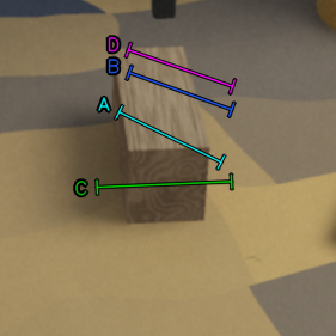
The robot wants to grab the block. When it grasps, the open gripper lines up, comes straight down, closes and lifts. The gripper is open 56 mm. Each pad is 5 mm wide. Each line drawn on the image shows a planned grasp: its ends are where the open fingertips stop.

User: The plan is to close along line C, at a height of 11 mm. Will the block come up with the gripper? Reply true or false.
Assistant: true
